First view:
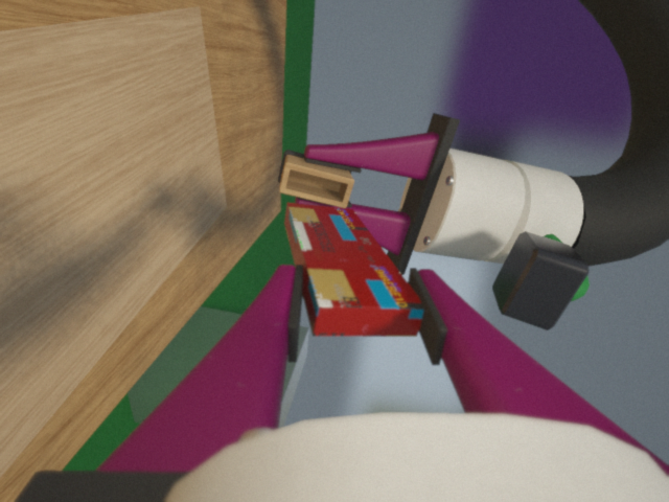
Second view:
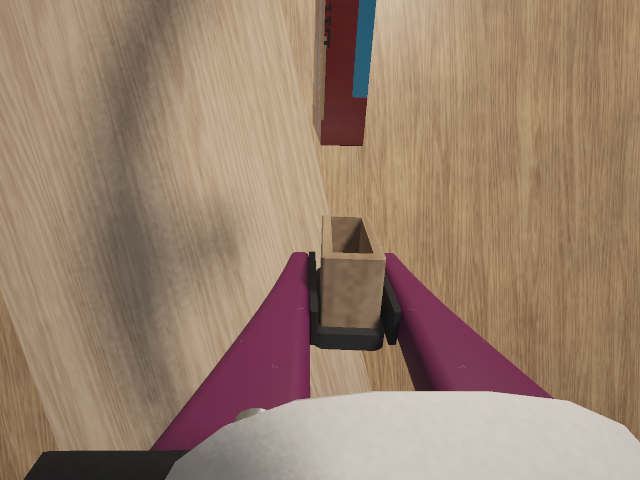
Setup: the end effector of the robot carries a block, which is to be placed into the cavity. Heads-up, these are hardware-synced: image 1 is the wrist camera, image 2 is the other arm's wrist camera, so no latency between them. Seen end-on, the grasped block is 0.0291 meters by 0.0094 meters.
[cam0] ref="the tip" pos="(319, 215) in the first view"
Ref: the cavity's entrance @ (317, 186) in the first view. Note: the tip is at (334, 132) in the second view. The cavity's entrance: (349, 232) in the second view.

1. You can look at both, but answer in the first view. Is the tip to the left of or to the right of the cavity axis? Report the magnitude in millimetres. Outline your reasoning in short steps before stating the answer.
Tip at (319, 215), cavity at (317, 186)
Gap along the axis ≈ 27.2 mm
Pushed straight in, it lands at (315, 196)
Its miss has a component of 3.3 px to the left
Scale that way ≈ 1.99 px/mm
Offset = 3.3 / 1.99 = 1.7 mm
Final answer: 1.7 mm left
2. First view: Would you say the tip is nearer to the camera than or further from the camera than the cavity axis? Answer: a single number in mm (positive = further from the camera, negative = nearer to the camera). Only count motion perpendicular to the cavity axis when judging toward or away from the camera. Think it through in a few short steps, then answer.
The first view: tip at (319, 215), cavity at (317, 186)
The second view: tip at (334, 132), cavity at (349, 232)
Let g be the gap along the axis, d the offset away from the first view's camera, and s the offset to the right in the first view
s ≈ -1.7 mm
In the first view it looks 12.6 mm out along the axis: 0.28 g + 0.96 d + 0.02 s = 12.6
In the second view it looks 25.2 mm out along the axis: 0.94 g - 0.17 d - 0.29 s = 25.2
Solving: g = 27.2 mm, d = 5.2 mm
Final answer: 5.2
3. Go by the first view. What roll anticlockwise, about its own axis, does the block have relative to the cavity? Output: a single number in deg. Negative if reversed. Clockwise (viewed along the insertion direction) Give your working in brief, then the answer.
Across its tip, its midline runs from (285, 212) to (350, 218)
Matched to the cavity, that would run from (286, 209) to (349, 221)
So it's rolled about 6° anticlockwise
Final answer: 6
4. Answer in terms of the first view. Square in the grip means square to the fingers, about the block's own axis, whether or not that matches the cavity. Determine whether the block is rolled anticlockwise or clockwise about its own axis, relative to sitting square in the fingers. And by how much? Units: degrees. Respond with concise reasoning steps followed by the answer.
Across its tip, its midline runs from (285, 212) to (350, 218)
Square in the fingers, that would run from (285, 217) to (351, 214)
So it's rolled about 8° clockwise
Final answer: 8 degrees clockwise
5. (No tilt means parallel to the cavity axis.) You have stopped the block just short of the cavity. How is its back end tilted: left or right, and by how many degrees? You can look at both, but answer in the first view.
Right, 7°
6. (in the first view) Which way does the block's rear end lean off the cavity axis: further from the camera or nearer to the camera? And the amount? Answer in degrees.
3 degrees further
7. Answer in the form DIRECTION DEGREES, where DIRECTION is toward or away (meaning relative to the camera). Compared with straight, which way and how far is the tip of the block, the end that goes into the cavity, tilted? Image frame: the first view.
toward 3
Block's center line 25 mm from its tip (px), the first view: (331, 240)
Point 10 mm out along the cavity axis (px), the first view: (318, 192)
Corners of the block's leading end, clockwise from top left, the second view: (312, 123), (344, 123), (363, 146), (320, 145)
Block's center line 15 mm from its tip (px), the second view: (337, 67)
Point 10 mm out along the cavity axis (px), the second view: (351, 198)
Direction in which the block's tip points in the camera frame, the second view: [-0.03, 0.89, 0.46]
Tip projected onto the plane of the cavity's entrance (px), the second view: (329, 232)
